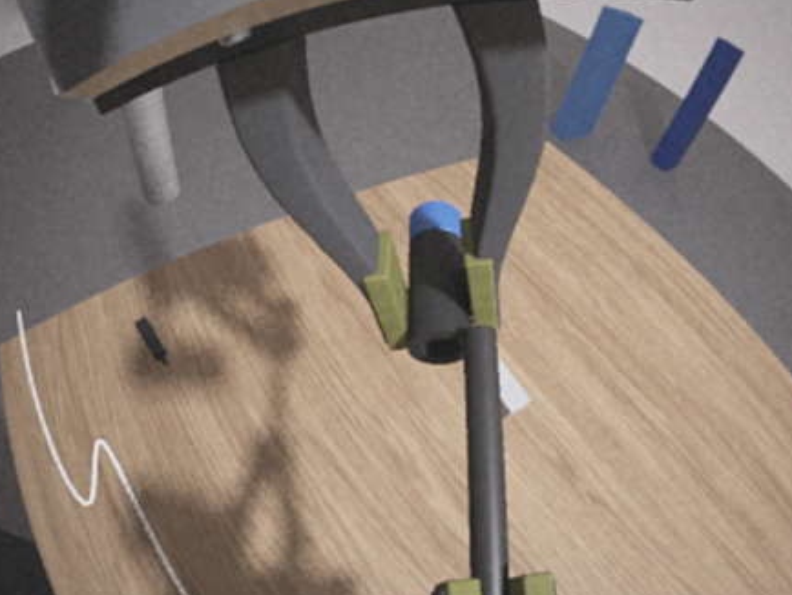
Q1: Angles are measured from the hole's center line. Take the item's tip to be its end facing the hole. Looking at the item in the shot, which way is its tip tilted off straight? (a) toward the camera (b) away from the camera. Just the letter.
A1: a
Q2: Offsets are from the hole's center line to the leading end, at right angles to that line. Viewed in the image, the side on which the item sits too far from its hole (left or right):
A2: Right
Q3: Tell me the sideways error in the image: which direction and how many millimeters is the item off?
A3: Right, 9.8 mm
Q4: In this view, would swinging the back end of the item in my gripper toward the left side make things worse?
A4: Yes
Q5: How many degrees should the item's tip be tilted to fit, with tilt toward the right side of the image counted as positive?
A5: -2°
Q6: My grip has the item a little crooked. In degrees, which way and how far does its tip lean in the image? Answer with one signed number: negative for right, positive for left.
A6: -2°
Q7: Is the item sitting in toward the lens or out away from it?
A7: in
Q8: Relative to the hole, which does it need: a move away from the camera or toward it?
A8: away
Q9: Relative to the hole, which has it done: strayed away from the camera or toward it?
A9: toward
